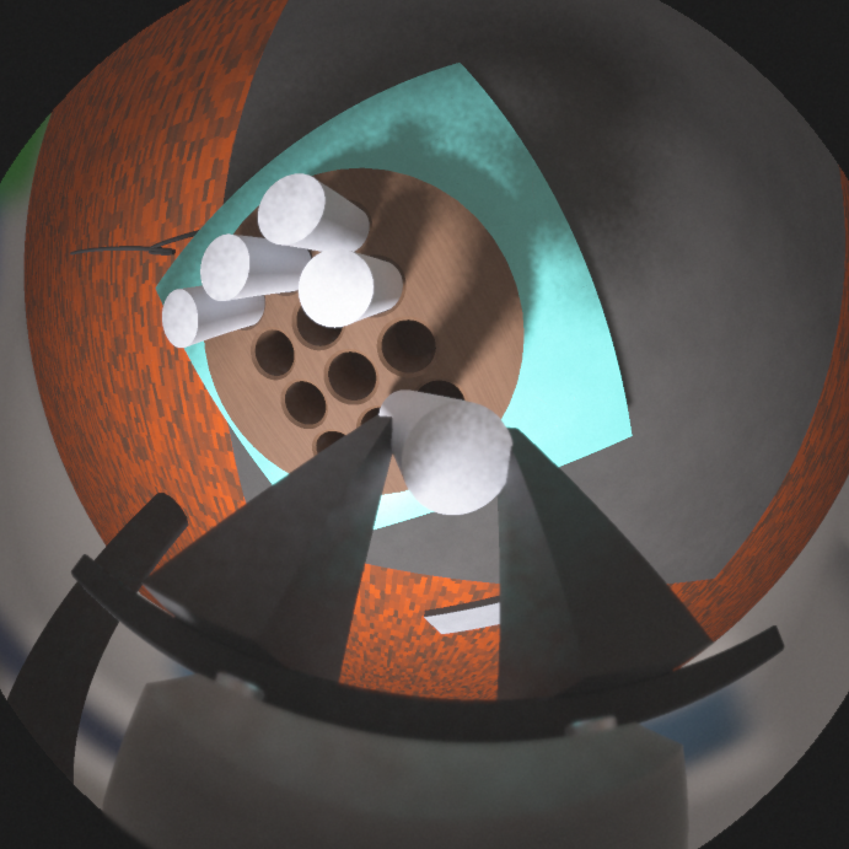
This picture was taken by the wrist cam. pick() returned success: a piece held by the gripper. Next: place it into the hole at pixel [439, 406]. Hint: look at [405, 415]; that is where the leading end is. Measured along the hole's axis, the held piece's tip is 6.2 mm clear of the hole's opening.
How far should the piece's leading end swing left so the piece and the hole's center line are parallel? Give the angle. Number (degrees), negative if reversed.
-12
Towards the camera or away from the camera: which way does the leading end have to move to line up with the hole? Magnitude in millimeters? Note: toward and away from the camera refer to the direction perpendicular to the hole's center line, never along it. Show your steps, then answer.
Leading end at [405, 415], hole at [439, 406]
Gap along the axis ≈ 6.2 mm
Pushed straight in, it lands at [406, 411]
Its miss has a component of 13.2 px away from the camera
Scale that way ≈ 1.71 px/mm
Offset = 13.2 / 1.71 = 7.7 mm
=> Towards, 7.7 mm
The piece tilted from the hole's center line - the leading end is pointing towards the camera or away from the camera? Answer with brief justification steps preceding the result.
Leading end at [405, 415]
50 mm back along its center line: [423, 430]
If it were straight, that would be at [384, 468]
The difference has a component of 41.0 px towards the camera
At about 2.28 px/mm, that's 41.0 / 2.28 = 18.0 mm
Its back end leans asin(18.0 / 50) = 21° that way, so its leading end points away from the camera
=> Away
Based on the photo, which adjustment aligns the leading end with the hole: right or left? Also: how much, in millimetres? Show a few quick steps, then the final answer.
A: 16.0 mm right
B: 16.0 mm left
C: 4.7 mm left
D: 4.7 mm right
Leading end at [405, 415], hole at [439, 406]
Gap along the axis ≈ 6.2 mm
Pushed straight in, it lands at [406, 411]
Its miss has a component of 30.0 px left
Scale that way ≈ 1.87 px/mm
Offset = 30.0 / 1.87 = 16.0 mm
=> A
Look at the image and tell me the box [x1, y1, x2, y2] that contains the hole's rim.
[413, 381, 465, 430]
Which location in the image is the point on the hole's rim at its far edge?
[432, 429]
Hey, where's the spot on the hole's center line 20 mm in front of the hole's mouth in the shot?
[436, 422]
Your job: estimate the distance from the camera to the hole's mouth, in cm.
16.4 cm
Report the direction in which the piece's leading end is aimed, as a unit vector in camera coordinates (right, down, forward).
[-0.20, -0.17, 0.96]
